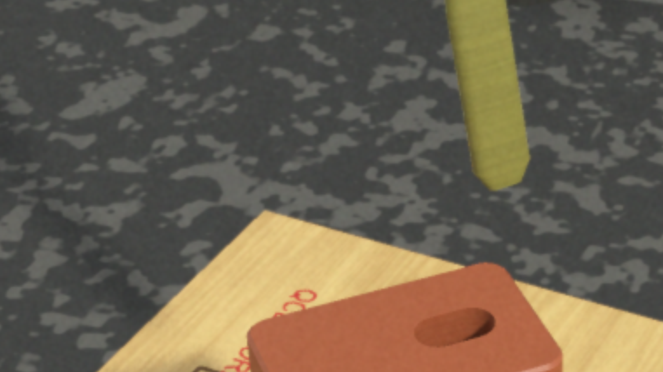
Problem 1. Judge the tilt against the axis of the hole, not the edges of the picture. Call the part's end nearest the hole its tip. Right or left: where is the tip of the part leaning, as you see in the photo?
right
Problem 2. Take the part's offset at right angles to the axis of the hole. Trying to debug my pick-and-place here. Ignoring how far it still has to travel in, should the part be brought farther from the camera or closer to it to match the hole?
Closer
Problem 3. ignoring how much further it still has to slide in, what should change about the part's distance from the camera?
make it closer
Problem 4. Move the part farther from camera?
No
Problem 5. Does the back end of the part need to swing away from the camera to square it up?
No
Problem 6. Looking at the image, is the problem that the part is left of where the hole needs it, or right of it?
It's right of it.
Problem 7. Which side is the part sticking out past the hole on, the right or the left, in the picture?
right
